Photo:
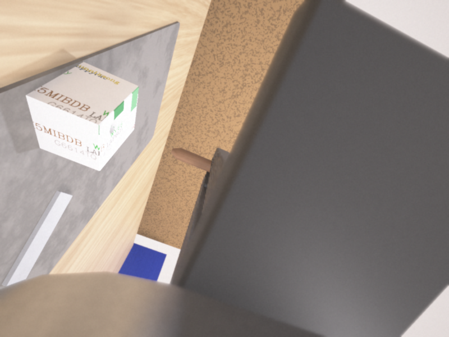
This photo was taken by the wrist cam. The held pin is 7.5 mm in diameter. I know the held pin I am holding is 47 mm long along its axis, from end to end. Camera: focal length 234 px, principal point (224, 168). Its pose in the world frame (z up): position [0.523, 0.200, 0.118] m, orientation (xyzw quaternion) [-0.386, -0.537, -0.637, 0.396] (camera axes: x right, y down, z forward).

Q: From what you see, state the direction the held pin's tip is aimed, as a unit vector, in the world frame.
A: [0.00, 0.00, -1.00]
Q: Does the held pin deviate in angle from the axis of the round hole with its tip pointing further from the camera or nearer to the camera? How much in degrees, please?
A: 0°
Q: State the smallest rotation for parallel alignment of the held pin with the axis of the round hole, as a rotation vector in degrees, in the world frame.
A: [0, 0, 0]
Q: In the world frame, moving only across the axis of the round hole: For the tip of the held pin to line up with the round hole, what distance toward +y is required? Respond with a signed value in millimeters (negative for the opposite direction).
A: -0.2
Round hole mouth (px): (113, 126)
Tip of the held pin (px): (171, 150)
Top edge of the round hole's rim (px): (116, 119)
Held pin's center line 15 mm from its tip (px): (194, 159)
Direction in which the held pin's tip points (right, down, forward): [-0.92, -0.38, -0.13]
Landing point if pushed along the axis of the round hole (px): (113, 126)
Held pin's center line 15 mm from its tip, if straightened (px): (194, 159)
